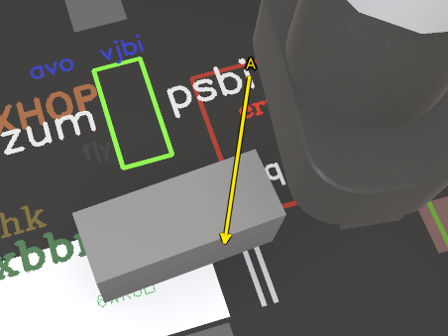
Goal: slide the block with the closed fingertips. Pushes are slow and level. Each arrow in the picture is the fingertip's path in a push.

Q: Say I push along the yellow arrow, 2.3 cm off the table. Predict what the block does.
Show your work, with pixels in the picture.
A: The push goes from [249, 77] to [224, 242].
In the picture, it goes mostly down.
The center of mass is at [178, 227].
The push's line passes right of the center of mass.
Pushing down, right of the center of mass, turns it clockwise.
Answer: It slides, and turns clockwise by about 45° (seen from above).
